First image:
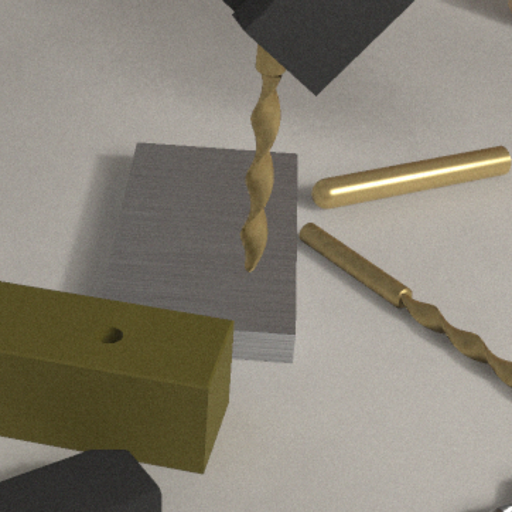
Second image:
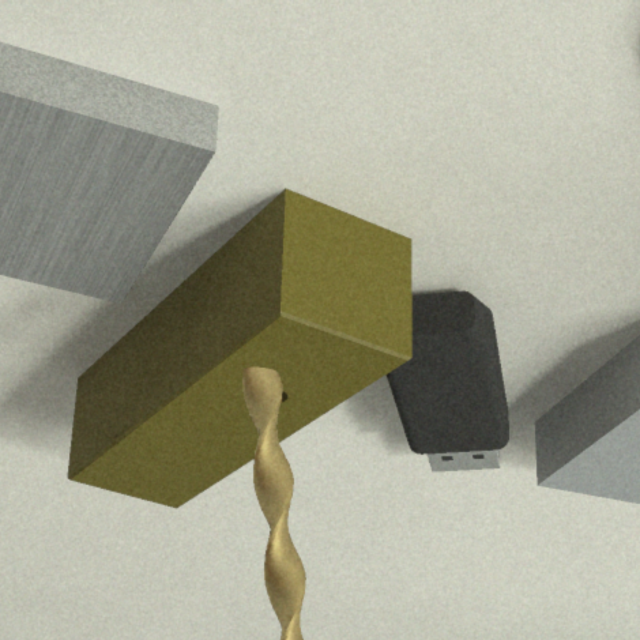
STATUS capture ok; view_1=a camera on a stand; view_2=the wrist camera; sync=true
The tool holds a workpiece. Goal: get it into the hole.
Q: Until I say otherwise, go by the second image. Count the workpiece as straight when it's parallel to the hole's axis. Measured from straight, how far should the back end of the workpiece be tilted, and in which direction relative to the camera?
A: 2°, toward the camera
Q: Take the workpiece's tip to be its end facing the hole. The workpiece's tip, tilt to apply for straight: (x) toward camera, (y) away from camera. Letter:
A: y
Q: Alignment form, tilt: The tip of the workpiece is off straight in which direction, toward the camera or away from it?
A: The tip is off straight by 2° toward the camera.
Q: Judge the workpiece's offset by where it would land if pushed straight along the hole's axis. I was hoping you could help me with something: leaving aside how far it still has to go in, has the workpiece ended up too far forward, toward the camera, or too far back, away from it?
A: forward
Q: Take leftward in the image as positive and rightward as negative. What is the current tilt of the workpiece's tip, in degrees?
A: 9°
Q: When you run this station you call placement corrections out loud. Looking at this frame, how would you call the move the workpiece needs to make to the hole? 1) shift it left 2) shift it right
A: 2
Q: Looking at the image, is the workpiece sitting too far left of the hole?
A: Yes
